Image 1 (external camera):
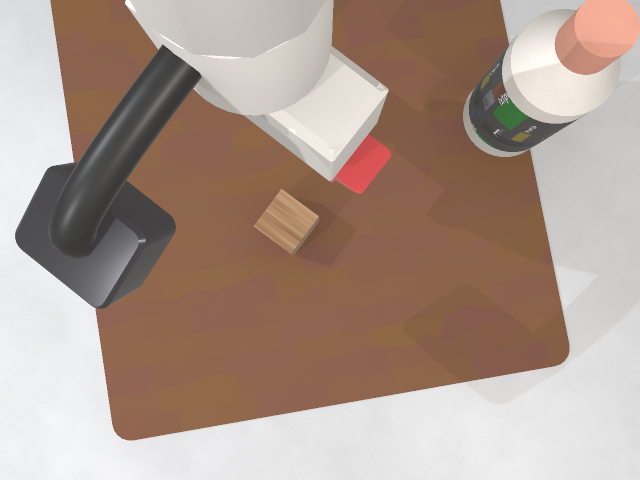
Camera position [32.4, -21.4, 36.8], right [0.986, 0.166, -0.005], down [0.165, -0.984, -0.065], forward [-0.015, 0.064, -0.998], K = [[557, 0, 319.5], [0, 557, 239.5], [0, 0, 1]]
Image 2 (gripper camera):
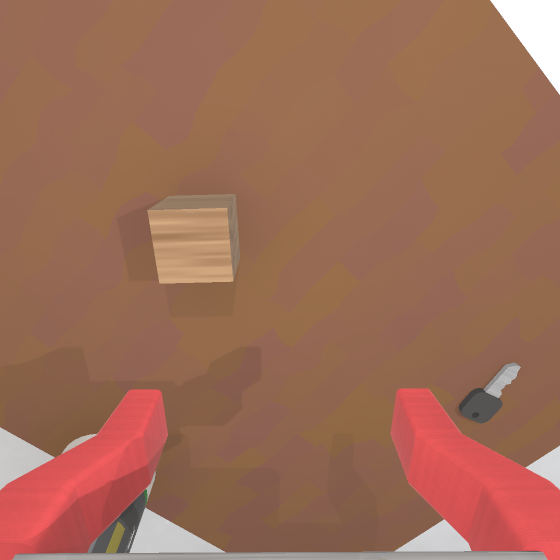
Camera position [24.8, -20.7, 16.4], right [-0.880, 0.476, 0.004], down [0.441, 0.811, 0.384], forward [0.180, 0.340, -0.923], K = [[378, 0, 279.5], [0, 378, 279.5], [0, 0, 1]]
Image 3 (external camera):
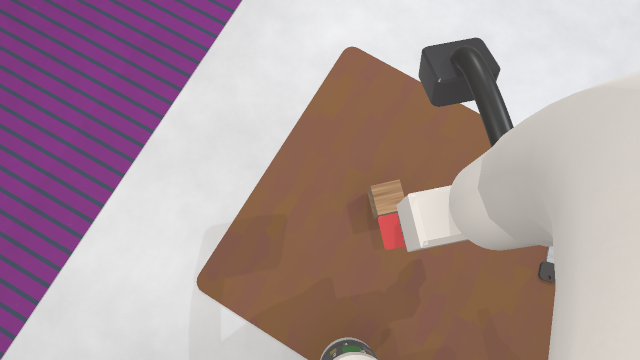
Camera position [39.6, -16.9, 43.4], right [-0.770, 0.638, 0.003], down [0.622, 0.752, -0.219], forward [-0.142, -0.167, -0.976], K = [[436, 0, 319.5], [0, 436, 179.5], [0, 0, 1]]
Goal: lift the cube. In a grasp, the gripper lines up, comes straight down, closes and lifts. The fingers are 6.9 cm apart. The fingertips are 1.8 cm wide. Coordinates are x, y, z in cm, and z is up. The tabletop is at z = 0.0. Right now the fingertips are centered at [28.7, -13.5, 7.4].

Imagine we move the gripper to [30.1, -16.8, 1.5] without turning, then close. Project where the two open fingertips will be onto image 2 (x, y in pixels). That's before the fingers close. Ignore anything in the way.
[131, 274] and [294, 274]

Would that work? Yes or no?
Yes

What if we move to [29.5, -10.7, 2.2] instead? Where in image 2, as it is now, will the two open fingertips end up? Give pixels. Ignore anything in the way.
[217, 382] and [367, 382]
